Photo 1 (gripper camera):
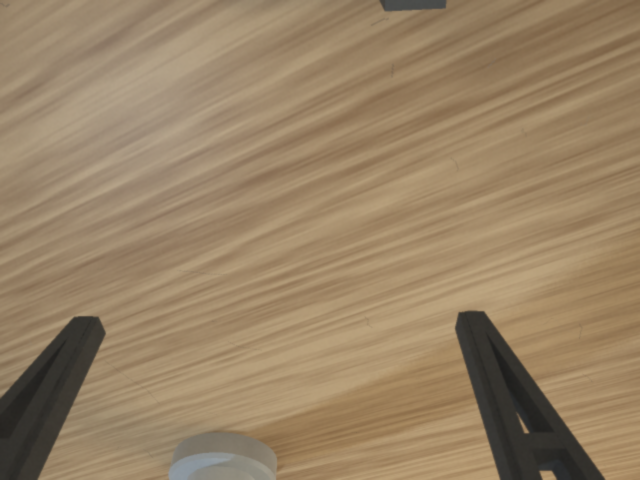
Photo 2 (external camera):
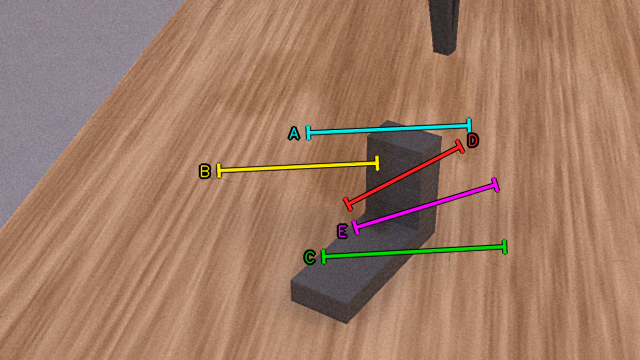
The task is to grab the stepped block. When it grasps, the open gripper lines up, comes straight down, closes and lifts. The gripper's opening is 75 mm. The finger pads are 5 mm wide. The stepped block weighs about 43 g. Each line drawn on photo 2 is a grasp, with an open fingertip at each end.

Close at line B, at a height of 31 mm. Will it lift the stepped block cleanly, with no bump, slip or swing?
No.
